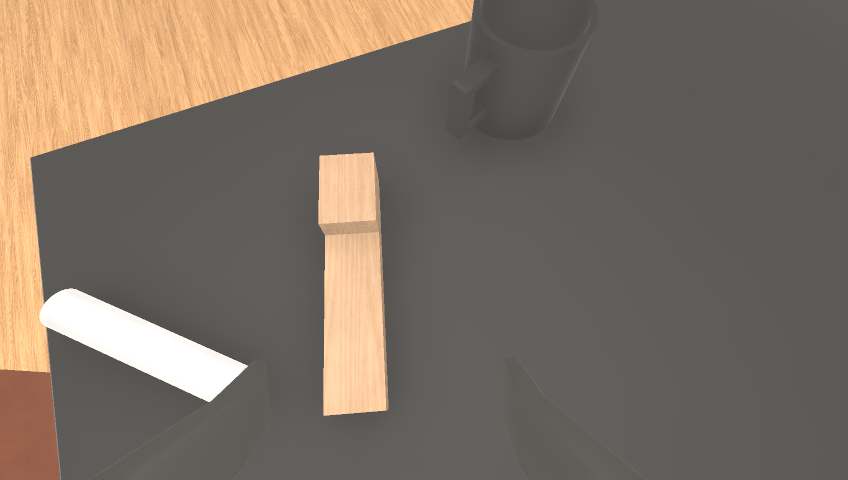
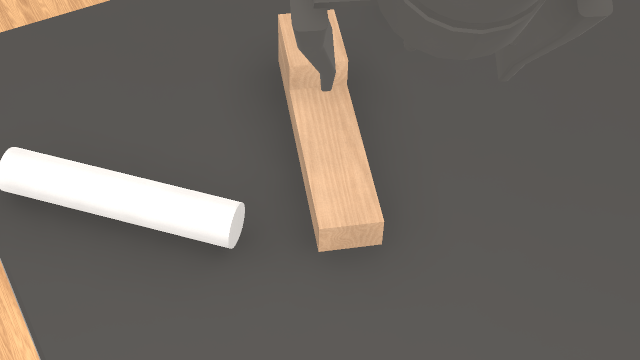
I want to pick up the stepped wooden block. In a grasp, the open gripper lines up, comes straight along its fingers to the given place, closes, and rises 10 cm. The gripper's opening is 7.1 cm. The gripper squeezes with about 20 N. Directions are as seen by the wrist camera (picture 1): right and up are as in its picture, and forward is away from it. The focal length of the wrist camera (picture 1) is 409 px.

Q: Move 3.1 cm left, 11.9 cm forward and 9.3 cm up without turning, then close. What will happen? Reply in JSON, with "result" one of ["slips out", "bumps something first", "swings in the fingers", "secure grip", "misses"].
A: {"result": "secure grip"}
